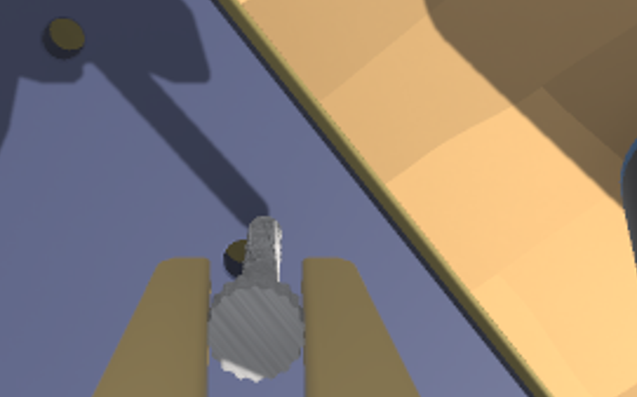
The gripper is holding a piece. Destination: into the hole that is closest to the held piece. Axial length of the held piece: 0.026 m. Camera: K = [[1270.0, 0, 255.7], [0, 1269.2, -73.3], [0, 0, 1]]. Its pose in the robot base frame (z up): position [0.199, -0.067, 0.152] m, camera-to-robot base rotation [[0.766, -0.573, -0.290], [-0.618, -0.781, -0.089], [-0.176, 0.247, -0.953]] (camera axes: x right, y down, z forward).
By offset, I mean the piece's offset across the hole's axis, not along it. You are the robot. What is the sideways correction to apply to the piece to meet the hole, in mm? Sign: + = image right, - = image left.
-2.5 mm
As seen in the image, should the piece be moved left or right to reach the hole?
Left
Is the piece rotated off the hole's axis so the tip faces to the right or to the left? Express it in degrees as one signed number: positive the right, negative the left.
2
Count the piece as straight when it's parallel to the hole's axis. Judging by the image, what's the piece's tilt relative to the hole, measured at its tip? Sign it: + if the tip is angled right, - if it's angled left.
2°
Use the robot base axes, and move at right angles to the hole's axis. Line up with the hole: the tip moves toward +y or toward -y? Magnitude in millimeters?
-y, 1.7 mm
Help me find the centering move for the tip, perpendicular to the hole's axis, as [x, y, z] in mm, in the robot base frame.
[-4.4, -1.7, 1.0]
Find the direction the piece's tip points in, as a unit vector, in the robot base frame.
[-0.18, -0.01, -0.98]
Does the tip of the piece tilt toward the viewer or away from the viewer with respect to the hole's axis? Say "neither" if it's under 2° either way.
neither
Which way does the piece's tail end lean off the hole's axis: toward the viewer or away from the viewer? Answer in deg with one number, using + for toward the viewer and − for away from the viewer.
-1
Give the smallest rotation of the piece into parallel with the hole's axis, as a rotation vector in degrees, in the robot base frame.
[0, 3, 0]
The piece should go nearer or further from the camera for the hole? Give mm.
Further, 4.2 mm.
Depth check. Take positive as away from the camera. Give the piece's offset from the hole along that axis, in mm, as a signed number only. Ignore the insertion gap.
-4.2
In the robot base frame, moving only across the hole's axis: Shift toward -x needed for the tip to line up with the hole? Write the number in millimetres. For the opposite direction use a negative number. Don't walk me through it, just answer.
4.4
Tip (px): (264, 231)
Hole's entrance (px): (243, 260)
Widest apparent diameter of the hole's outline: 41 px
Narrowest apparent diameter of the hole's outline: 39 px
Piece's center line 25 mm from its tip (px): (256, 328)
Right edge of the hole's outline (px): (263, 260)
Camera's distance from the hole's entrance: 15.4 cm
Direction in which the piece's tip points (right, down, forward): [0.04, -0.14, 0.99]
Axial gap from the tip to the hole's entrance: 1.7 mm
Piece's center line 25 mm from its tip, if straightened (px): (266, 322)
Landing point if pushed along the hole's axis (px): (264, 226)
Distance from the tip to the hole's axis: 4.8 mm
